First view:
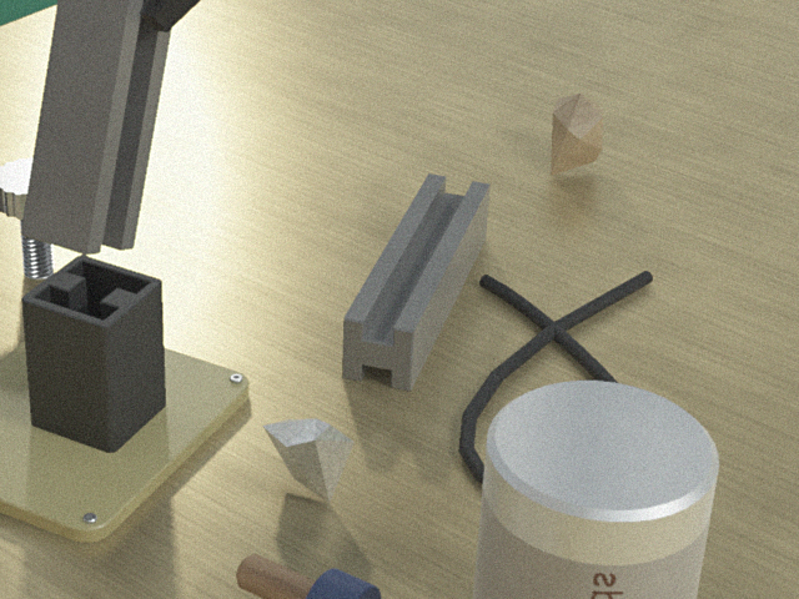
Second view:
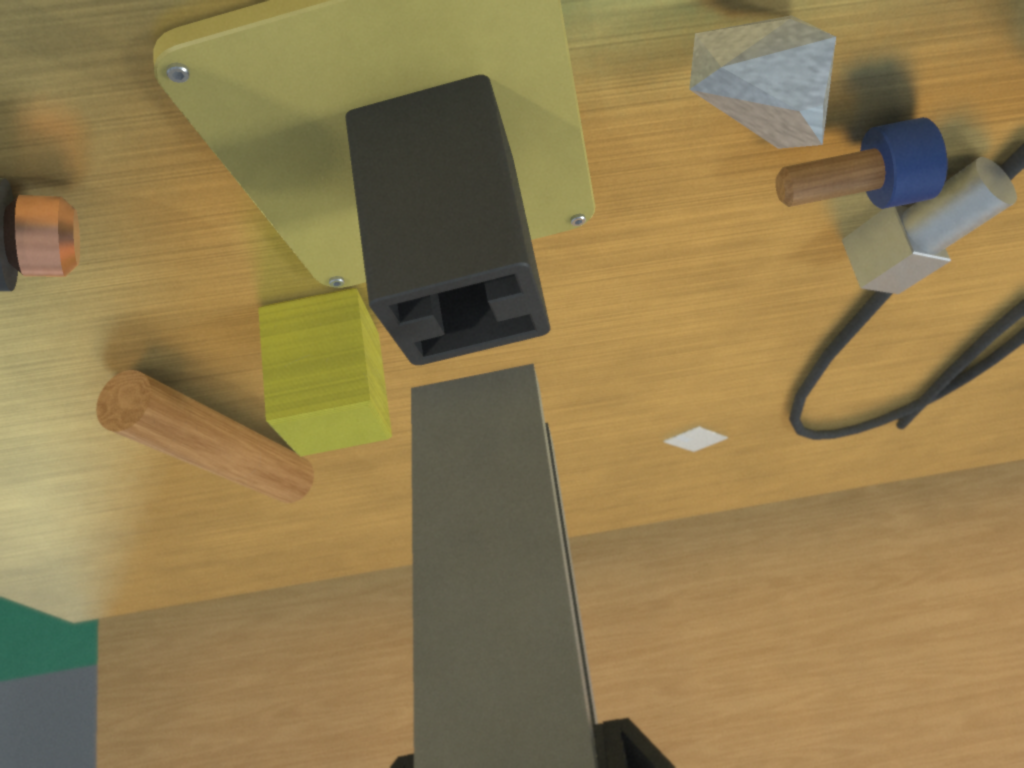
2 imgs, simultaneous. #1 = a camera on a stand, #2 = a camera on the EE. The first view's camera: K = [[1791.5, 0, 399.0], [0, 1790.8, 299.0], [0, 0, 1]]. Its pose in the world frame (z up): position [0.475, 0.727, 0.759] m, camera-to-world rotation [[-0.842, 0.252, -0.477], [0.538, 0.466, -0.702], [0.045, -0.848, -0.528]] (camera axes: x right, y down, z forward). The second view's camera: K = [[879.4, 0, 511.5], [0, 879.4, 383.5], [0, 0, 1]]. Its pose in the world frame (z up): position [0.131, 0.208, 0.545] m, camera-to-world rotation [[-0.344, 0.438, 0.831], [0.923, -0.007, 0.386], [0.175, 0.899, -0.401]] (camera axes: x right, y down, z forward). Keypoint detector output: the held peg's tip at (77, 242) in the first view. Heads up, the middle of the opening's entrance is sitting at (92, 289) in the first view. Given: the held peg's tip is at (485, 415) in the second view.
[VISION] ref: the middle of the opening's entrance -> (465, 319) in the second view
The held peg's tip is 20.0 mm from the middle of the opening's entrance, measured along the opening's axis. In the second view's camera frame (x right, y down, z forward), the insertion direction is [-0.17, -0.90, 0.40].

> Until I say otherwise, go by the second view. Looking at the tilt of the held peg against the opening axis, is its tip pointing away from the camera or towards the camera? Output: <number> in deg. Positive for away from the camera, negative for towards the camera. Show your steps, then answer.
If it were straight, the held peg would be seen about 68° from end-on
It's seen about 47° from end-on
Its tail end leans 68 - 47 = 21° towards the camera, so its tip points away from the camera
Answer: 21

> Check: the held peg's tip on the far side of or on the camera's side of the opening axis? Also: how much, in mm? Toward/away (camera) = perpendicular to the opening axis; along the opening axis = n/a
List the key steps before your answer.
The second view: tip at (485, 415), opening at (465, 319)
The first view: tip at (77, 242), opening at (92, 289)
Let g be the gap along the axis, d the offset away from the second view's camera, and s the offset to the right in the second view
s ≈ 0.5 mm
In the second view it looks 20.4 mm out along the axis: 0.88 g + 0.47 d = 20.4
In the first view it looks 14.6 mm out along the axis: 0.85 g - 0.37 d - 0.37 s = 14.6
Solving: g = 20.0 mm, d = 6.0 mm
Answer: far side, 6.0 mm

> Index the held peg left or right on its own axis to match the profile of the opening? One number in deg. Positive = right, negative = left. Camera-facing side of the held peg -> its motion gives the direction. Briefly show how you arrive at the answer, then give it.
Across its tip, its midline runs from (429, 425) to (540, 404)
Matched to the opening, that would run from (430, 427) to (540, 402)
So it's rolled about 2° right
Answer: -2

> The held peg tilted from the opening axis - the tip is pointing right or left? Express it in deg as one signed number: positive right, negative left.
4

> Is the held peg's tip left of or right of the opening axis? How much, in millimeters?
right, 0.5 mm
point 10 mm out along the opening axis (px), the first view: (91, 262)
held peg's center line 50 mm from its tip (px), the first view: (103, 84)
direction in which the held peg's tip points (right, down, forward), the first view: [-0.20, 0.96, 0.20]
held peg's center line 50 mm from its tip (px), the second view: (504, 627)
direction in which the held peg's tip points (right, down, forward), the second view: [-0.09, -0.70, 0.71]
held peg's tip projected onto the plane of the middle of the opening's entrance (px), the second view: (470, 332)
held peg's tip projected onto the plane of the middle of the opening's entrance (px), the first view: (80, 297)

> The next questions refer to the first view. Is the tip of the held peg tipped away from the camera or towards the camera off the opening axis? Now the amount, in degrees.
towards, 18°

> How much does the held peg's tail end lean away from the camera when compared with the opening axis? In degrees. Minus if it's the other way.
18
